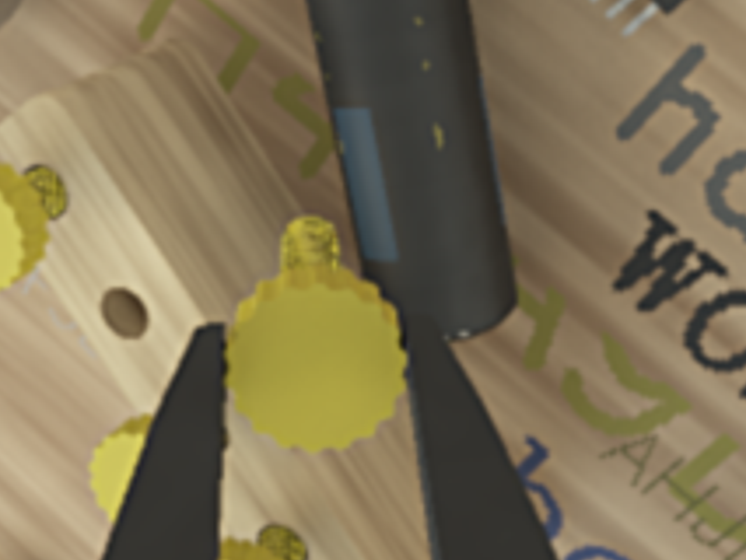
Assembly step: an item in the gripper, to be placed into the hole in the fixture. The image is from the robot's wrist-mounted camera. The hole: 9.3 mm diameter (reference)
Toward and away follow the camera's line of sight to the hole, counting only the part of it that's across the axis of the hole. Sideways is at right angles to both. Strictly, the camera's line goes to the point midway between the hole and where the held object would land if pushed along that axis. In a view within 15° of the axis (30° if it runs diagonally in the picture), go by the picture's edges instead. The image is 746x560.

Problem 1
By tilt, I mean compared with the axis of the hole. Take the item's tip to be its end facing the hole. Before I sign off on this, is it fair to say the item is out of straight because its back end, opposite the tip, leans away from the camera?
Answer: No

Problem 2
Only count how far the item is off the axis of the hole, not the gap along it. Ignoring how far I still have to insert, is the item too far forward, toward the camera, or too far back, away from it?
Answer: It's too far forward.
